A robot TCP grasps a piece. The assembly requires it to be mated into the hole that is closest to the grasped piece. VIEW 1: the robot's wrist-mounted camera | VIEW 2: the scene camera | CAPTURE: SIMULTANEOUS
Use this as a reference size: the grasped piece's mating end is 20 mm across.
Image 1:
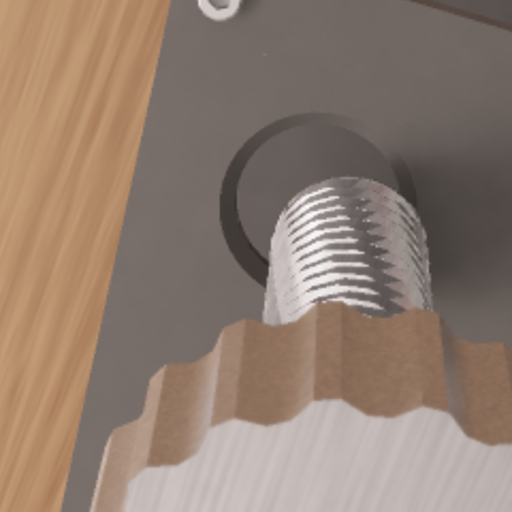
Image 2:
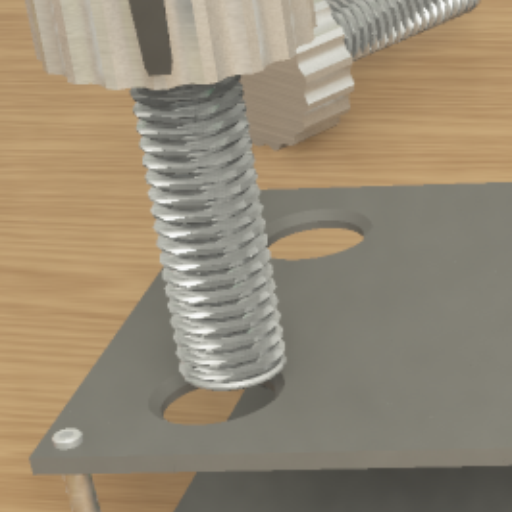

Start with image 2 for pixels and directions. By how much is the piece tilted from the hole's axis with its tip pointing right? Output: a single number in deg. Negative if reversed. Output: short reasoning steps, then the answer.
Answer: Tip at (234, 368)
50 mm back along its center line: (191, 119)
If it were straight, that would be at (180, 121)
The difference has a component of 11.2 px right
At about 5.77 px/mm, that's 11.2 / 5.77 = 1.9 mm
Its back end leans asin(1.9 / 50) = 2° that way, so its tip points left
Answer: -2
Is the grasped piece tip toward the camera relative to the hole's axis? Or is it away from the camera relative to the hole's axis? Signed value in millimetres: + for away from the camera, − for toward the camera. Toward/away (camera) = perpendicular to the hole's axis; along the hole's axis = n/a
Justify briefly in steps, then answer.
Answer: Image 2: tip at (234, 368), hole at (216, 392)
Image 1: tip at (348, 246), hole at (318, 211)
Let g be the gap along the axis, d the offset away from image 2's camera, and s the offset to the right in image 2
s ≈ 4.1 mm
In image 2 it looks 3.6 mm out along the axis: 0.9 g + 0.44 d = 3.6
In image 1 it looks 4.0 mm across the axis (right is positive): 0.99 d + 0.14 s = 4.0
Solving: g = 2.3 mm, d = 3.5 mm
Answer: 3.5
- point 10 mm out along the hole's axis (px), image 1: (317, 240)
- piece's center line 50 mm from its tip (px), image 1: (349, 451)
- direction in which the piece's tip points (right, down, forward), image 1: [0.00, -0.59, 0.80]
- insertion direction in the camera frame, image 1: [0.00, -0.56, 0.83]
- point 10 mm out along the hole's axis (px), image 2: (206, 344)
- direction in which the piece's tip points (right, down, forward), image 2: [0.02, 0.86, 0.51]
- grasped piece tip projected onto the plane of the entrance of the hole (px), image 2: (236, 379)
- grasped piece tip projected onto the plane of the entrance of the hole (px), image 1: (348, 239)
